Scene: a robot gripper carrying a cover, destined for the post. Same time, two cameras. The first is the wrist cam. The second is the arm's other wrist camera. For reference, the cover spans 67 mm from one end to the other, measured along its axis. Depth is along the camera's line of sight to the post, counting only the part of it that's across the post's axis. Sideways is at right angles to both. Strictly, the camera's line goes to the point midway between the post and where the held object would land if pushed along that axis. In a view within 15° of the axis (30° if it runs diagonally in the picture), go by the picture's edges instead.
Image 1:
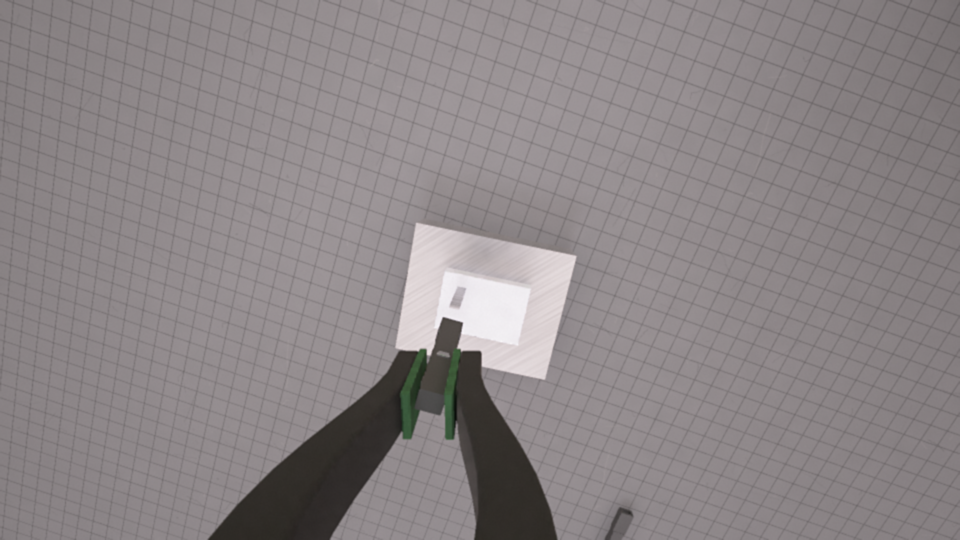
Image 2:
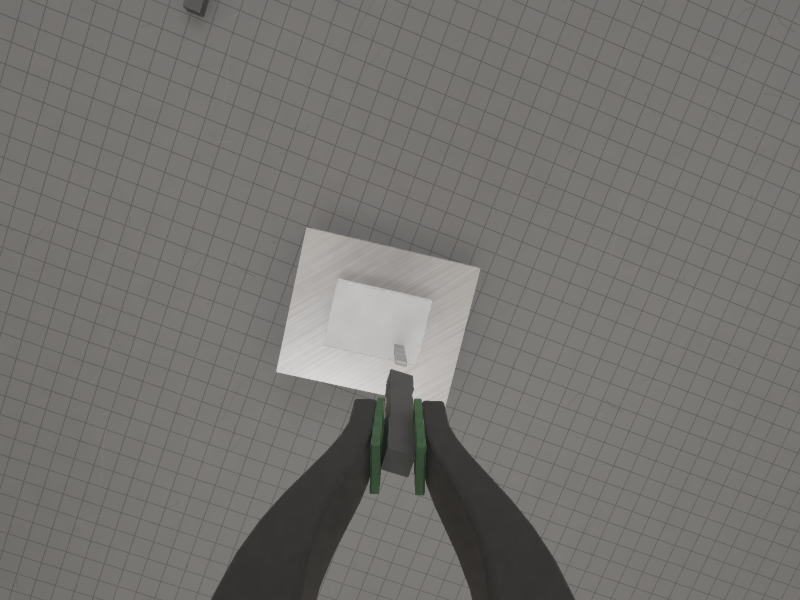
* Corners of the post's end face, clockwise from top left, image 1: (449, 304), (460, 306), (459, 310), (448, 307)
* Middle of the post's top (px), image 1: (454, 307)

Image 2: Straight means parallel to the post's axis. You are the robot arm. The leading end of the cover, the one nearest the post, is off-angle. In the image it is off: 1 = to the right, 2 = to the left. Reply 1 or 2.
1

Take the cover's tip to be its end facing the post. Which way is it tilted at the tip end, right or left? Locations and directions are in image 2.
right

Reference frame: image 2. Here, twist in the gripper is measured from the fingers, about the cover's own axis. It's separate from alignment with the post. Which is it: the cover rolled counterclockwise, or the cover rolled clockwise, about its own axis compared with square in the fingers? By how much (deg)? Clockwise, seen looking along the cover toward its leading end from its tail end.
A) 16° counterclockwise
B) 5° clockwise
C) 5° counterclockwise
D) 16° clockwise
D
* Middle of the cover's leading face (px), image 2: (399, 378)
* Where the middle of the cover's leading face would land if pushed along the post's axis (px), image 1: (457, 307)
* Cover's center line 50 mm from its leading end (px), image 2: (398, 434)
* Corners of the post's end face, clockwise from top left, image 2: (396, 360), (407, 362), (406, 366), (395, 364)
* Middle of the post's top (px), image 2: (401, 363)
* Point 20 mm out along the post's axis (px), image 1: (449, 321)
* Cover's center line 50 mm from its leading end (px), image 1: (437, 376)
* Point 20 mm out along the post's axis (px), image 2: (403, 376)
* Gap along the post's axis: 24.7 mm

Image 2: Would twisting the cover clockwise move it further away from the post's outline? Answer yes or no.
Yes

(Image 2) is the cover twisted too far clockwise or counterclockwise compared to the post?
clockwise
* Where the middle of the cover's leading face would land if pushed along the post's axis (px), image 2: (397, 362)

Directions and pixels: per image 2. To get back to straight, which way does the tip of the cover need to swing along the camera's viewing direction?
Away from the camera

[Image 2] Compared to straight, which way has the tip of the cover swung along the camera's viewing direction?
Toward the camera
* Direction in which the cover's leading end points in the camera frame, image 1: [0.02, -0.18, 0.98]
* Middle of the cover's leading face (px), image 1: (451, 325)

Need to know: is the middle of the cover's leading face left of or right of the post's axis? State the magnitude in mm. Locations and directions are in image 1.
Right, 1.6 mm
